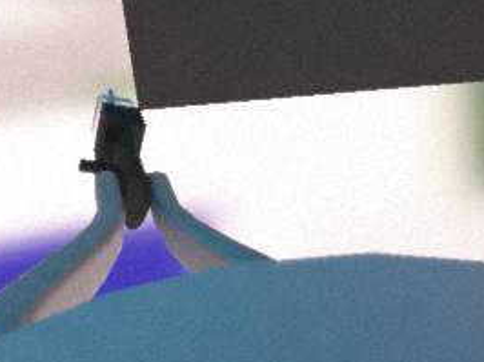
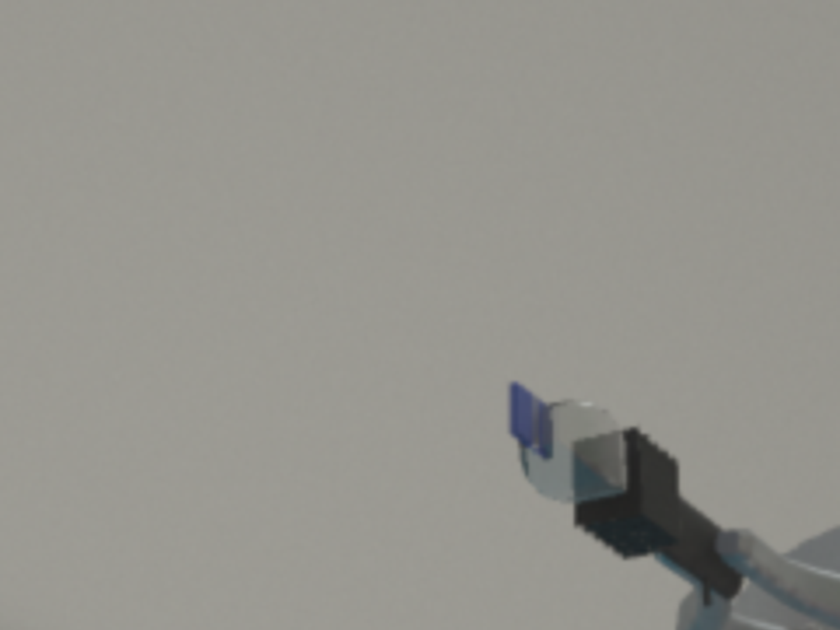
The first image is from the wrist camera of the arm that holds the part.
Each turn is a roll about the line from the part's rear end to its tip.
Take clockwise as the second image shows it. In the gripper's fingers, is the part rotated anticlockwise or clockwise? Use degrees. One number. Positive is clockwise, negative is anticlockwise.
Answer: -10
